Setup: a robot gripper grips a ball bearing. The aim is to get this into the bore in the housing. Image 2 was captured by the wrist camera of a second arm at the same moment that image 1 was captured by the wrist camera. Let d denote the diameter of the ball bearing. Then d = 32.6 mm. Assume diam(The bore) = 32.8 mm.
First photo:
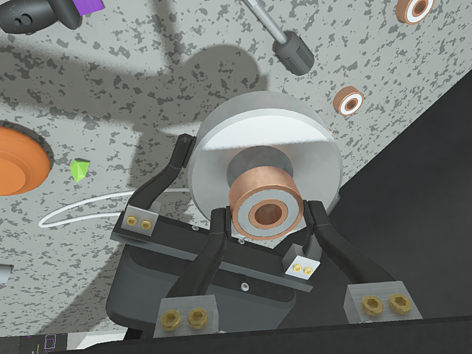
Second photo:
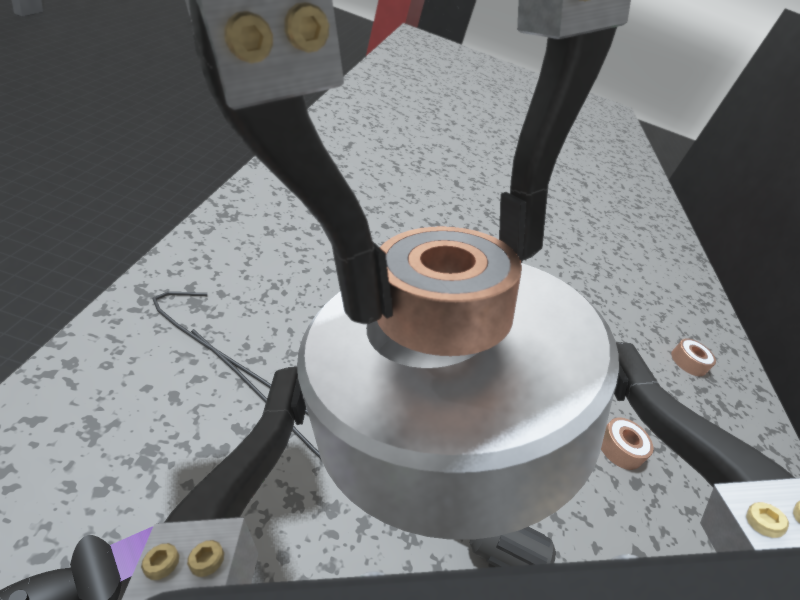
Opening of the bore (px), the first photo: [259, 175]
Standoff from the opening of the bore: 8 mm
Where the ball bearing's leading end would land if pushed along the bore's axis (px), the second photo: [445, 335]
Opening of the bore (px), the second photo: [430, 323]
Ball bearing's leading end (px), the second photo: [444, 311]
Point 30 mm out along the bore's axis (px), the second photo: [423, 216]
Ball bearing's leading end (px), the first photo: [262, 195]
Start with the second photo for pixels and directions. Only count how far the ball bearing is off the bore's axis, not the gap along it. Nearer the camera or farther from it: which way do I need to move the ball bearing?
Farther from it.
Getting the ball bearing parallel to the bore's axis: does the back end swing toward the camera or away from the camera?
Toward
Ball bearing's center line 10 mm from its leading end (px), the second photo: [446, 275]
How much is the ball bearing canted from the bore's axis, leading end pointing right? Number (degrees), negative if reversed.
-5
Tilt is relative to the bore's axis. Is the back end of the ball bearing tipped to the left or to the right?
right
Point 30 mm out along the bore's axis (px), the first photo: [265, 215]
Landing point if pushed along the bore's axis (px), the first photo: [261, 185]
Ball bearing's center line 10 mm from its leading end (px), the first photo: [266, 208]
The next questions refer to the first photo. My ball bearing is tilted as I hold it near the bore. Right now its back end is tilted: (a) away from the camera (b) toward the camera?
a
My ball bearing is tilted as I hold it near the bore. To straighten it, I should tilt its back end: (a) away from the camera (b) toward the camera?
b
